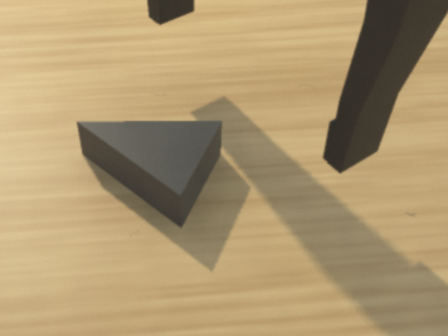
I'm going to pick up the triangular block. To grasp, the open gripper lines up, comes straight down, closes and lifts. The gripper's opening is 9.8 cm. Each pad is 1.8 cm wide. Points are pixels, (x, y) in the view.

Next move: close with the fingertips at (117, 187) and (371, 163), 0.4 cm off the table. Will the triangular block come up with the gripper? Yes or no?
No
